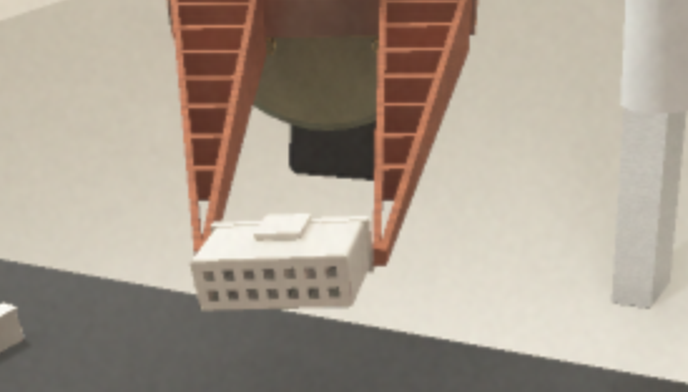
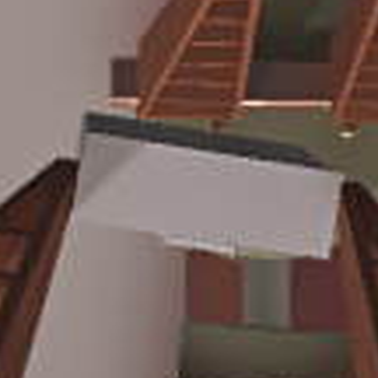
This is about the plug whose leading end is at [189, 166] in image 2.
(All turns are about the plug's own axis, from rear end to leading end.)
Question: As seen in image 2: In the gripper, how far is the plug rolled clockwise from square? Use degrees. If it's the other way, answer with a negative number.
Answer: 6

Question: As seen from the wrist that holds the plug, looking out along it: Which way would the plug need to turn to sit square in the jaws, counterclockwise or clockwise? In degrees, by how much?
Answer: 6° counterclockwise

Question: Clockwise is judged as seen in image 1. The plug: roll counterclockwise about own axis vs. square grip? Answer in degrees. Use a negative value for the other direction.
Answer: 6

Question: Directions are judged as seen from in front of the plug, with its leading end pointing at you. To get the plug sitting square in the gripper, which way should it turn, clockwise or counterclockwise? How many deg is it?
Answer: 6° clockwise
